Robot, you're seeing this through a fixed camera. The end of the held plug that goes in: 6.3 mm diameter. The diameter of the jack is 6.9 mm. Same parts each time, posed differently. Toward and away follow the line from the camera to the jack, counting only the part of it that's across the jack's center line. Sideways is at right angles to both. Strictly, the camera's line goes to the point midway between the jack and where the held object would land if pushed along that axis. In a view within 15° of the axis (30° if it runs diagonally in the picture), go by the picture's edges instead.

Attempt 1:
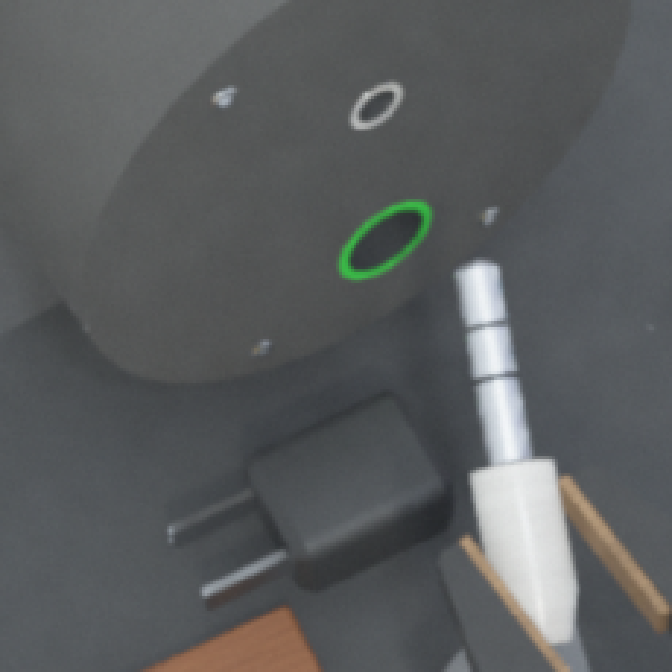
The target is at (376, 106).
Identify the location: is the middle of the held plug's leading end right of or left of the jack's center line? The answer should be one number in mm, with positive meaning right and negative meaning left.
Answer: -3.2

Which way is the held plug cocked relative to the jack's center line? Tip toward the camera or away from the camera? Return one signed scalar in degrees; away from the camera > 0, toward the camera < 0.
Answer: -14
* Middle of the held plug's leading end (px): (475, 264)
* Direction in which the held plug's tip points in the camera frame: [-0.17, -0.98, 0.14]

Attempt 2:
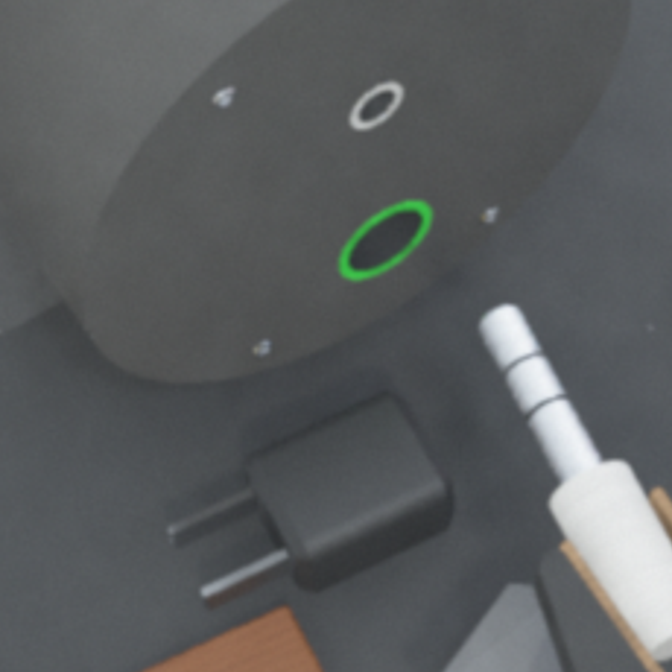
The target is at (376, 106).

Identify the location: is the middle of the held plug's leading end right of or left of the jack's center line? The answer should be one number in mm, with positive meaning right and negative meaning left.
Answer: -5.3
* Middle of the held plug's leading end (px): (496, 315)
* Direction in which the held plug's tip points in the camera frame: [-0.40, -0.79, 0.46]

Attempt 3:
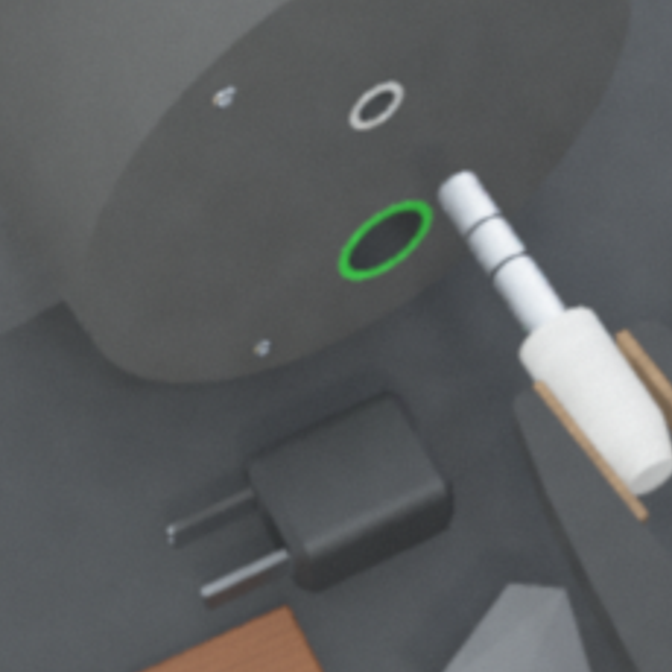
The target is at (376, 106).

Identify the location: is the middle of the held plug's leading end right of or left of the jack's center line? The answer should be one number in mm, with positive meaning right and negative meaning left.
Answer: 1.7

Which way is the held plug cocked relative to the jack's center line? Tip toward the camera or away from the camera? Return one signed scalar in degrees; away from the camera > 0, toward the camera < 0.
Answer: 3
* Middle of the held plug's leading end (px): (453, 183)
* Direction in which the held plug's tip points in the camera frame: [-0.47, -0.75, 0.46]

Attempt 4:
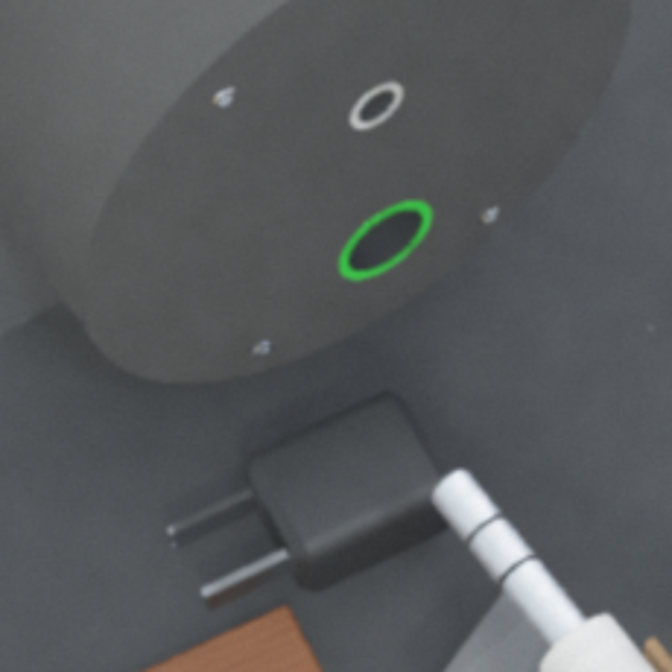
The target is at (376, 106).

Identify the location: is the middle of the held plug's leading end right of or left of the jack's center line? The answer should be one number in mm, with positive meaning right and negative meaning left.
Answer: -25.3
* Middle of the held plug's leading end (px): (446, 482)
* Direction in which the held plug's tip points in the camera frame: [-0.56, -0.71, 0.42]

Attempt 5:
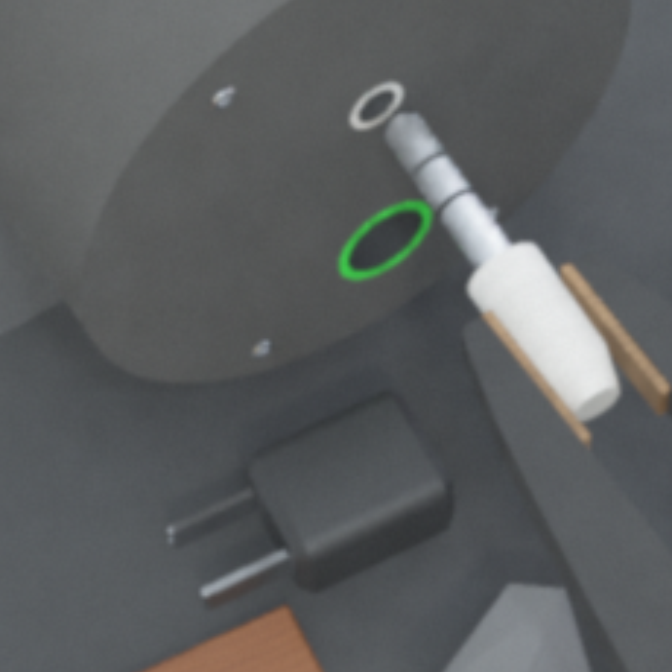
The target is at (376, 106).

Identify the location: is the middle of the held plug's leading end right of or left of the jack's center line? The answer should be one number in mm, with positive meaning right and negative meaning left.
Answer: 1.1

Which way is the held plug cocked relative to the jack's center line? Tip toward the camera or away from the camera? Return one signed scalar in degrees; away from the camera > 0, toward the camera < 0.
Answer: -1
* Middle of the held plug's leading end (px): (399, 123)
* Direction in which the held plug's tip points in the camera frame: [-0.50, -0.76, 0.41]

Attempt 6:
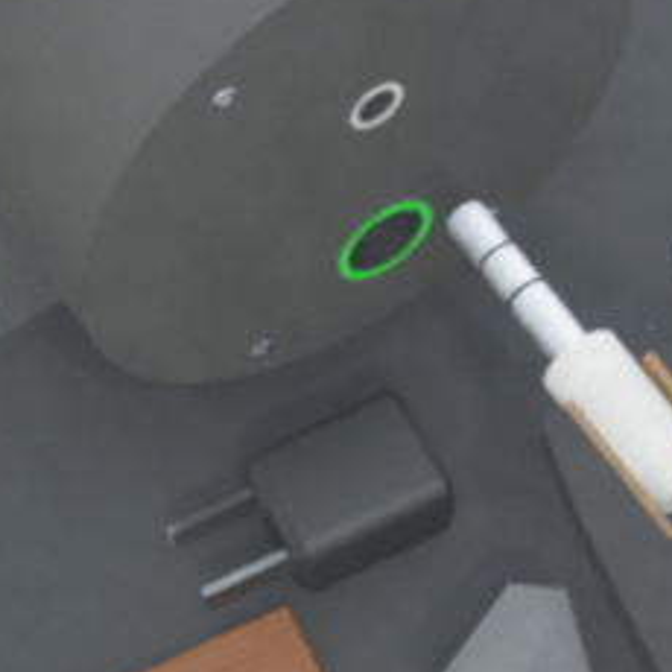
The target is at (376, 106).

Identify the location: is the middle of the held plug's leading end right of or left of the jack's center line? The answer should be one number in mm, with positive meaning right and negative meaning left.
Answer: 0.0

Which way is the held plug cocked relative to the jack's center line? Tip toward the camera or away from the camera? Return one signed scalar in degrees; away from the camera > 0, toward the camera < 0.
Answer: 0
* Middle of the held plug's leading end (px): (461, 212)
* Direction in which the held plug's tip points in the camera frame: [-0.54, -0.72, 0.43]

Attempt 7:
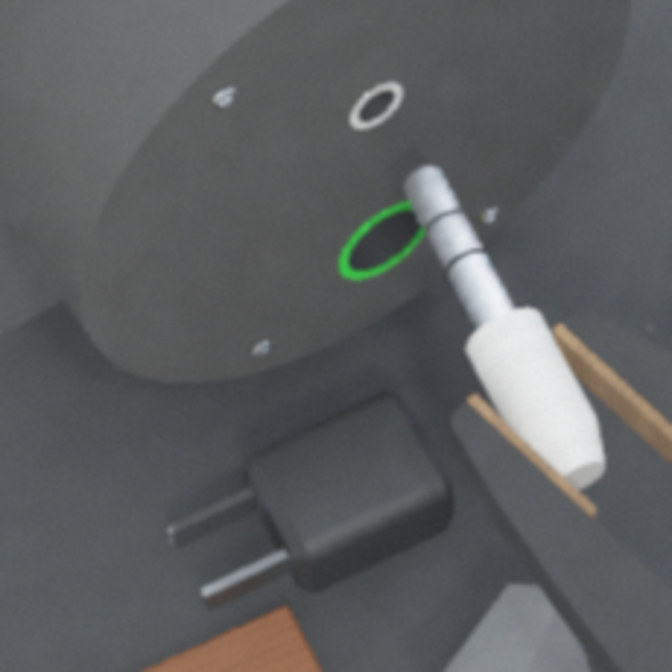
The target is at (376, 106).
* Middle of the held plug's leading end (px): (419, 176)
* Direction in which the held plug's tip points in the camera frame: [-0.40, -0.80, 0.45]

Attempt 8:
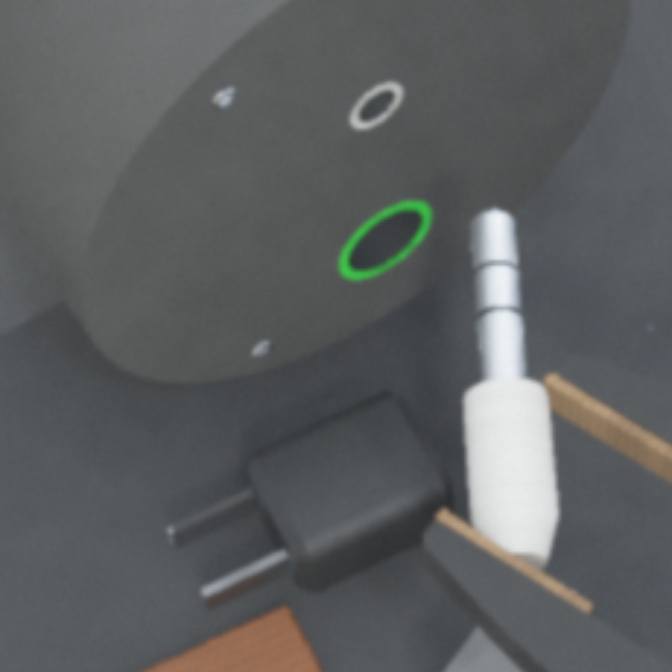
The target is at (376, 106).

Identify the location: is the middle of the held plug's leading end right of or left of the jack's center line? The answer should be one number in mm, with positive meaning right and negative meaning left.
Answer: 3.0
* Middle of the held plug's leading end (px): (491, 218)
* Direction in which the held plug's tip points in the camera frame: [-0.04, -0.88, 0.47]
